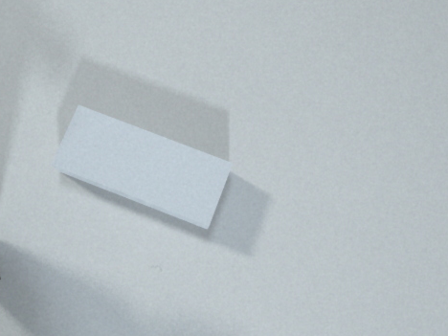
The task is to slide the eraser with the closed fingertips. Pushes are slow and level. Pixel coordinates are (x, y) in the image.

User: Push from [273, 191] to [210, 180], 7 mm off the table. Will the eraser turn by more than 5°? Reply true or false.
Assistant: false
